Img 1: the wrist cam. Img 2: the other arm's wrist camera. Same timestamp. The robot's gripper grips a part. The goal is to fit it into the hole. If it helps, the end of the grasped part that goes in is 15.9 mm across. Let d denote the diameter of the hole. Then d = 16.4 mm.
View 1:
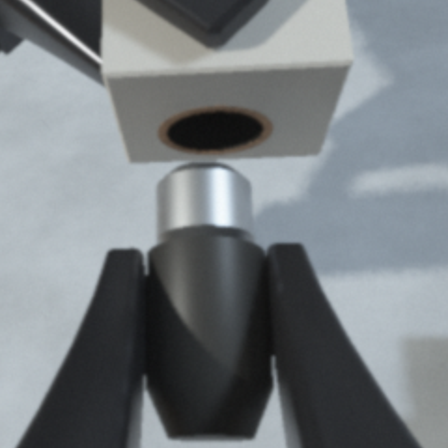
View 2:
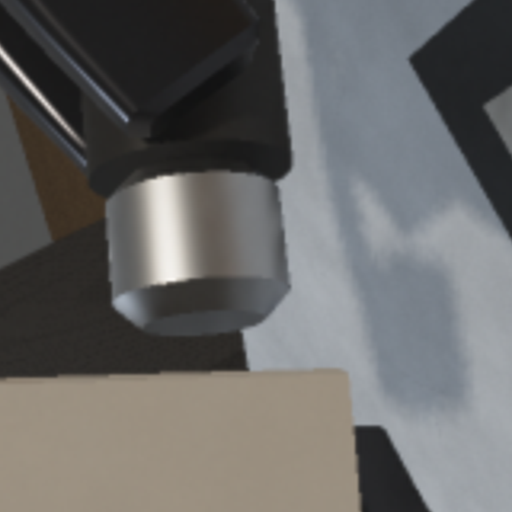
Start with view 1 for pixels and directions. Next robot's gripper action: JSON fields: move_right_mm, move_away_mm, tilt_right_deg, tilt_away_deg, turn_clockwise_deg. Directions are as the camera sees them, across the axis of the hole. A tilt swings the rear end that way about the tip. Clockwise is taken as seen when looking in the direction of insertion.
{"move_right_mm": 2.3, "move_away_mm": -2.7, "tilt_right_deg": 1, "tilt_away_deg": 2, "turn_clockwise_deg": 0}
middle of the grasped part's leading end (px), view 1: (203, 175)
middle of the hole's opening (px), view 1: (214, 132)
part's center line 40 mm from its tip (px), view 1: (210, 431)
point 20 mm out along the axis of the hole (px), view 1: (221, 247)
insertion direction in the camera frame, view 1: [-0.01, -0.92, 0.40]
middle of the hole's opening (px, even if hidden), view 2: (176, 401)
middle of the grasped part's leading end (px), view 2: (203, 323)
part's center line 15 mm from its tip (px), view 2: (188, 164)
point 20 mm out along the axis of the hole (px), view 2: (166, 190)
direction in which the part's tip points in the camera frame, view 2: [0.06, 0.97, -0.25]
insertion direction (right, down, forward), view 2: [0.02, 0.96, -0.26]
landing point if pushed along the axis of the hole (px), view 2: (207, 397)
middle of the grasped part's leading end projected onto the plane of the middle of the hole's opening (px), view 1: (201, 139)
